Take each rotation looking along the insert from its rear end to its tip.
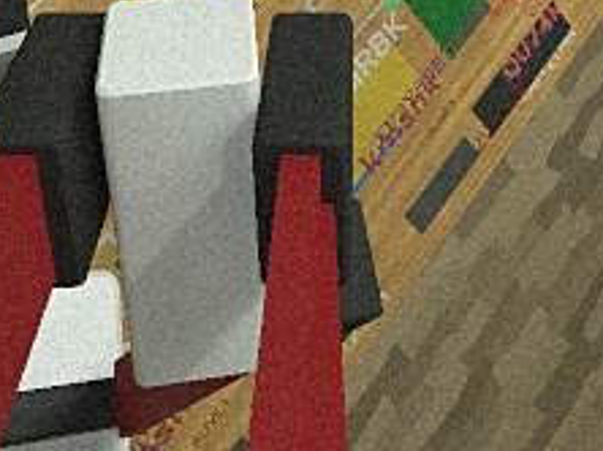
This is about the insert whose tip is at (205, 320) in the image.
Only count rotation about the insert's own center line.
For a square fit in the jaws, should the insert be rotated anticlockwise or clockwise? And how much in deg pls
clockwise, 9 degrees
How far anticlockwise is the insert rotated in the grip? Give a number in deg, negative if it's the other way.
9
